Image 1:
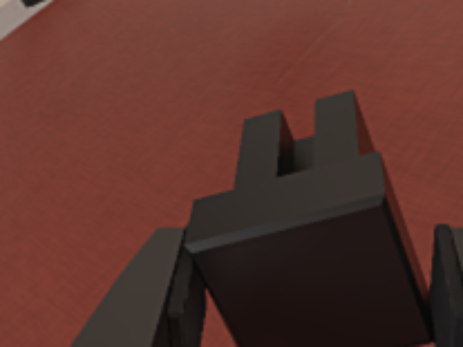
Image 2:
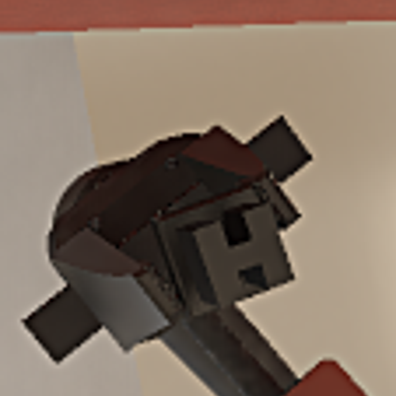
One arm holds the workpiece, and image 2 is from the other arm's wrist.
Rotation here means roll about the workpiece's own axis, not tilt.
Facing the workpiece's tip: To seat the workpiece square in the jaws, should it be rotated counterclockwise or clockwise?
Counterclockwise

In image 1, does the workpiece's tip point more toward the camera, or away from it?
Away
